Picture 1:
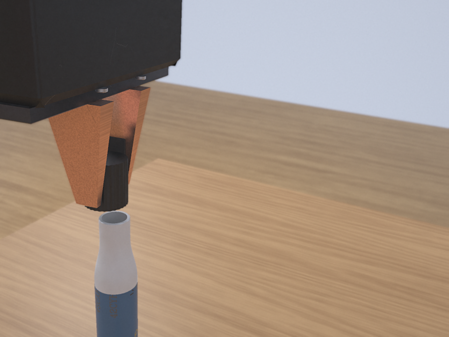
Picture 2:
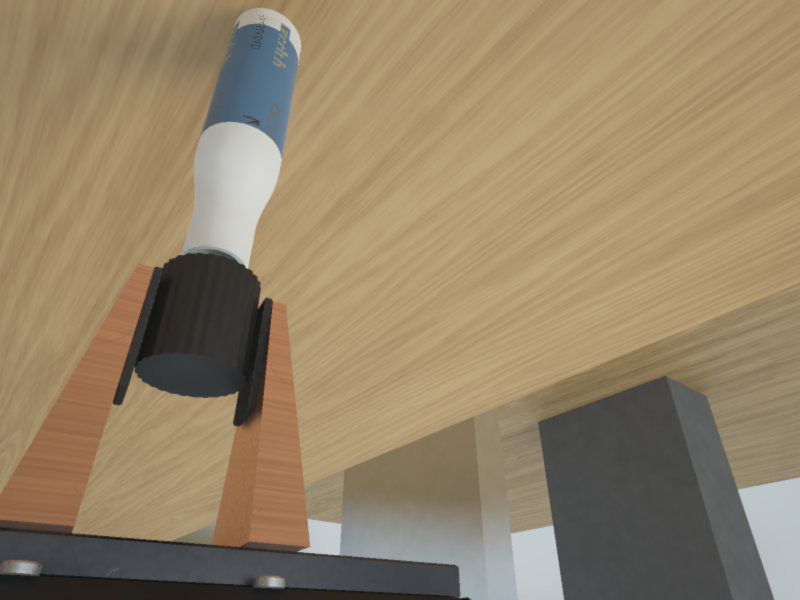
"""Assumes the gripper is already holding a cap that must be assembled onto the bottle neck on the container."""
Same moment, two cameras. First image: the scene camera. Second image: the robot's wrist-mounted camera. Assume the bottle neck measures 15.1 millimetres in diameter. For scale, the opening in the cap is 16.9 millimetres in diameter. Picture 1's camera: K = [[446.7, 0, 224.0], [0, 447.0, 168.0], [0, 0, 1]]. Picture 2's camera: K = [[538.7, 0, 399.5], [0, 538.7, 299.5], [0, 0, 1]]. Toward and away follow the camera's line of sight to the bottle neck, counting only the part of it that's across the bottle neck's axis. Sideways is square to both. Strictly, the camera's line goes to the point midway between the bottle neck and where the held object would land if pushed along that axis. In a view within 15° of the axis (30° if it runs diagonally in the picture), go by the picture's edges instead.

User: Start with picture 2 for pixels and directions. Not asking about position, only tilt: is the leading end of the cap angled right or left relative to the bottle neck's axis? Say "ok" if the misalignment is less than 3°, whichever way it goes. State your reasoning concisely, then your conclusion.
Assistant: Leading end at [212, 282]
20 mm back along its center line: [194, 363]
If it were straight, that would be at [193, 363]
The difference has a component of 1.9 px right
At about 5.25 px/mm, that's 1.9 / 5.25 = 0.4 mm
Its rear end leans asin(0.4 / 20) = 1° that way, so its leading end points left
So: ok
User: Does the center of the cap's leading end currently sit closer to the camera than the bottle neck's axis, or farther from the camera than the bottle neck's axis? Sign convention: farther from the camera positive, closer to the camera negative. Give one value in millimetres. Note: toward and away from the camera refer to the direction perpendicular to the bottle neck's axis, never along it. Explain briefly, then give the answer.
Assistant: Picture 2: leading end at [212, 282], bottle neck at [214, 265]
Picture 1: leading end at [106, 202], bottle neck at [114, 217]
Let g be the gap along the axis, d the offset away from picture 2's camera, and s the offset to the right in picture 2
s ≈ 0.3 mm
In picture 2 it looks 3.7 mm out along the axis: 0.82 g + 0.57 d = 3.7
In picture 1 it looks -3.7 mm across the axis (right is positive): 0.91 d + 0.41 s = -3.7
Solving: g = 7.4 mm, d = -4.2 mm
So: -4.2
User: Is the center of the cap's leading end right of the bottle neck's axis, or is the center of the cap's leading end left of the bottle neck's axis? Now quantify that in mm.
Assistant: Right, 0.3 mm
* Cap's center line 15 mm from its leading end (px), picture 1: [105, 173]
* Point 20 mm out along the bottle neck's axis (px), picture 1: [113, 180]
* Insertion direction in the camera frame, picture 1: [-0.07, 0.93, 0.36]
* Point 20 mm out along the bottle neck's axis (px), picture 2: [196, 339]
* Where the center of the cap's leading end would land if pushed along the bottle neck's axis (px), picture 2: [218, 255]
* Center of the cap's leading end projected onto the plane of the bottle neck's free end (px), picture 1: [106, 215]
